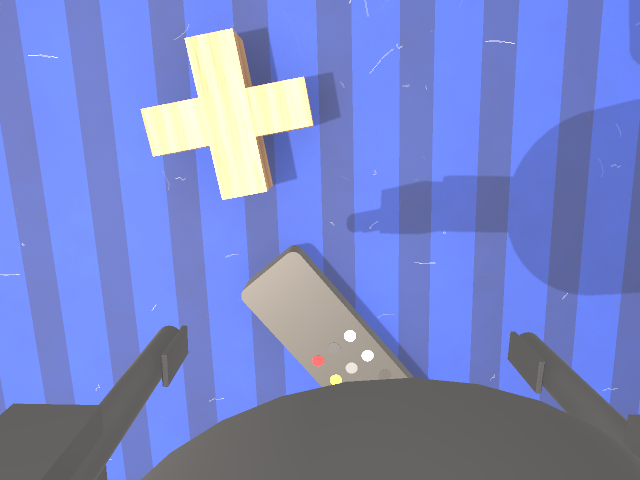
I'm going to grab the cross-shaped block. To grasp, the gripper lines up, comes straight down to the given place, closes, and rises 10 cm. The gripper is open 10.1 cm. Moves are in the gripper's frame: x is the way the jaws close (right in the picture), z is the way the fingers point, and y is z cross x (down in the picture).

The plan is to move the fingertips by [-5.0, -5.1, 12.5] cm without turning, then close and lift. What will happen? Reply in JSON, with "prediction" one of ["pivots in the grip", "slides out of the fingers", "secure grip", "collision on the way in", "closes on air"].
{"prediction": "secure grip"}

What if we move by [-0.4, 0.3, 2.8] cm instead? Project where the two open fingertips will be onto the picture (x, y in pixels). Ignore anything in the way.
[198, 316] and [470, 321]

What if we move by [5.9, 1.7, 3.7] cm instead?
[362, 343] and [616, 347]

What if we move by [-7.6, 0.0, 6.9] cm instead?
[60, 273] and [284, 277]

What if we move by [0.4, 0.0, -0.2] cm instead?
[198, 342] and [522, 347]
